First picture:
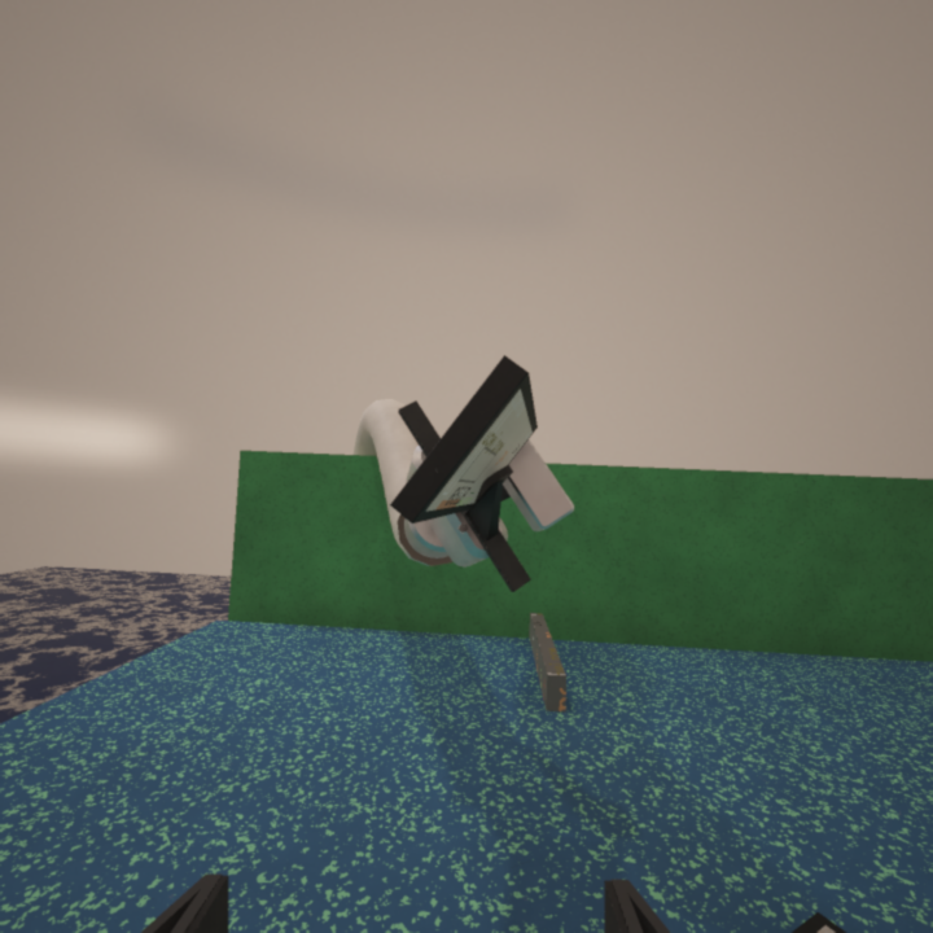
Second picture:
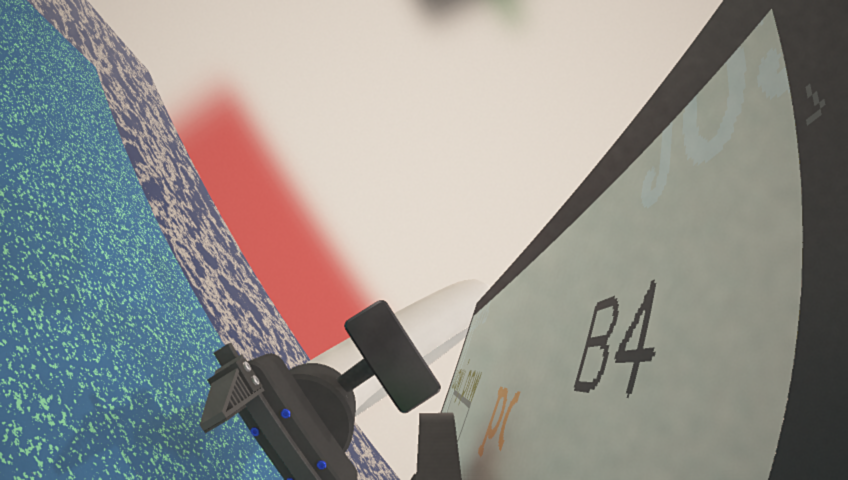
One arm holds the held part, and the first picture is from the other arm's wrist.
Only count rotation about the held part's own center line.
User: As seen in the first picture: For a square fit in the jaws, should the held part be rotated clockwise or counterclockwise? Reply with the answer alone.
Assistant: Clockwise

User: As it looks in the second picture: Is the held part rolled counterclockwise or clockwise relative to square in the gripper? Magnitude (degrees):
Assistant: Clockwise, 19°

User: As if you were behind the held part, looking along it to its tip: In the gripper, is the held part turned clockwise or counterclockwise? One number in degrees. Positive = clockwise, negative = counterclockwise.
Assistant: +19
